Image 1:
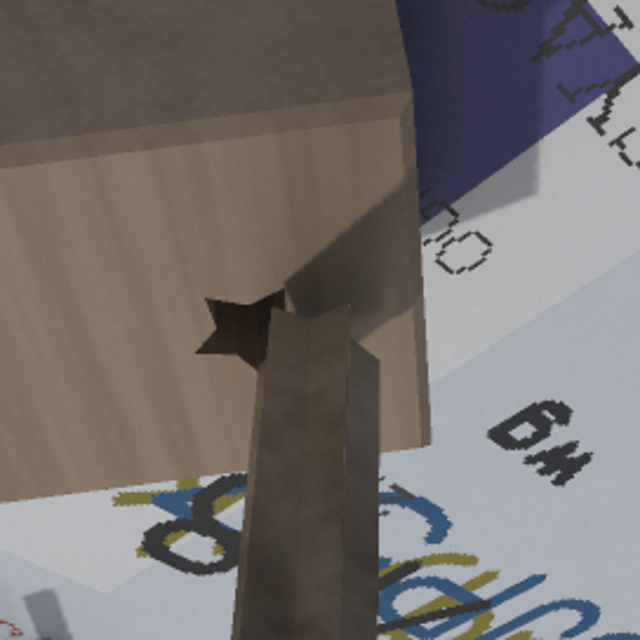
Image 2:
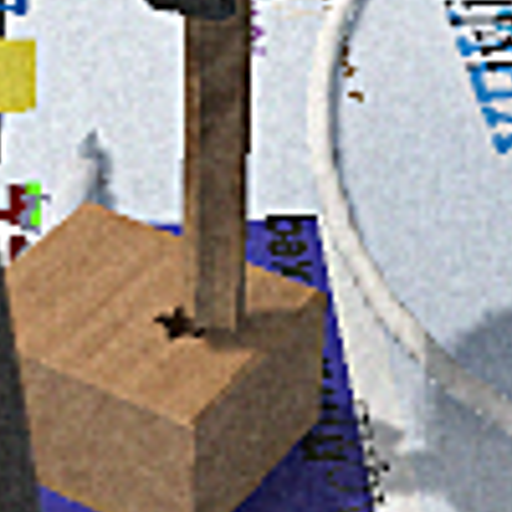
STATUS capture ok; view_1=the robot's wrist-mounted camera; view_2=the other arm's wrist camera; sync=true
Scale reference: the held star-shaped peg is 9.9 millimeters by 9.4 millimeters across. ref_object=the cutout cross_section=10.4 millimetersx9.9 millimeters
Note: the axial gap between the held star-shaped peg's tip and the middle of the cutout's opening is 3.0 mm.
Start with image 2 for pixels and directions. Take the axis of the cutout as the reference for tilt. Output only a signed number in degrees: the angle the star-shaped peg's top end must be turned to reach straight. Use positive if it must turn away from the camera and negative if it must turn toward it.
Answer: -12
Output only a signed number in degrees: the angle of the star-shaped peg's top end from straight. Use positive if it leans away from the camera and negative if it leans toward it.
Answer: 12
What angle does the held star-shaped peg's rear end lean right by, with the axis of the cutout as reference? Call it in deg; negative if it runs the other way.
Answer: 0
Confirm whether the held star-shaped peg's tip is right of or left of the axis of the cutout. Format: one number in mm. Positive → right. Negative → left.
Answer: 4
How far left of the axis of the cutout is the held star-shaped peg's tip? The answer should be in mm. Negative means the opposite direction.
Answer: -4
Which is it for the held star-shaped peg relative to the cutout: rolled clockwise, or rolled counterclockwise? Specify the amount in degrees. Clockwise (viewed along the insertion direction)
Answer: 0°
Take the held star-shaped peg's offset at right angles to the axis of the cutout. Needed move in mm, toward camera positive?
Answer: -2 mm
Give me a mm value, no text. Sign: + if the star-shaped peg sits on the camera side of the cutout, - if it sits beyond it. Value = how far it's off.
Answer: 2
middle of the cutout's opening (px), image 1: (253, 331)
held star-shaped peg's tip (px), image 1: (316, 348)
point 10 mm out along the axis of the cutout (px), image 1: (262, 427)
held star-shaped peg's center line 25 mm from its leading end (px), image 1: (303, 578)
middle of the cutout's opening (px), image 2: (184, 323)
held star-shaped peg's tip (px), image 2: (213, 317)
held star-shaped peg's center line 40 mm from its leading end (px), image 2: (218, 68)
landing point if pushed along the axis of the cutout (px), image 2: (213, 332)
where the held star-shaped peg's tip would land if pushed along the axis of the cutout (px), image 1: (313, 320)
